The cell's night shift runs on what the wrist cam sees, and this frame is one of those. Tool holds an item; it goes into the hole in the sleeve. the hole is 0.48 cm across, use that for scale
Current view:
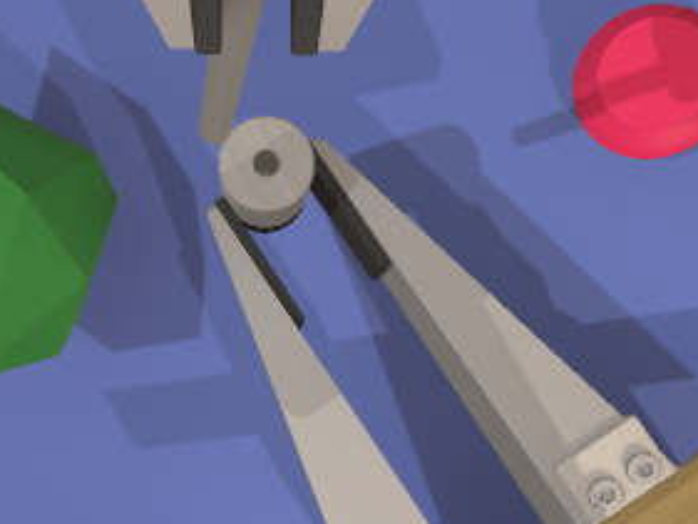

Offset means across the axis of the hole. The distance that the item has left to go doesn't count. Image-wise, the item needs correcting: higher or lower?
Higher

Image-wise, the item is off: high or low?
Low

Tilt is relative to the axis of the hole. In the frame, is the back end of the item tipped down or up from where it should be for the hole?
up

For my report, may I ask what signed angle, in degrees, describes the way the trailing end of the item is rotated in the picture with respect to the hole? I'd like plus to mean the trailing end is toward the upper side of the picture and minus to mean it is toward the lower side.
+1.7°

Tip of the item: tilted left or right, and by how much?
Left by 5.7°

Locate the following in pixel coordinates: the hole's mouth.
(266, 163)

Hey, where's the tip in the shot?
(214, 128)

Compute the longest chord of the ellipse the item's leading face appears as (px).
32 px

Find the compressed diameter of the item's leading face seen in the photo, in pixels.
31 px

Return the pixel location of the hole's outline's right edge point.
(280, 163)

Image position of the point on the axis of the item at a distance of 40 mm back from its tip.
(238, 8)

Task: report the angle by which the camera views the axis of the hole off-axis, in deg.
13.0°

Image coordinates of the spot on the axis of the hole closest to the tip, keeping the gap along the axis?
(269, 119)

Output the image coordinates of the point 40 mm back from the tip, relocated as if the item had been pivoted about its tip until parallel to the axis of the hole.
(198, 19)

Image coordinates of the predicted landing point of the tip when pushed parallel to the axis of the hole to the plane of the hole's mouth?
(221, 171)
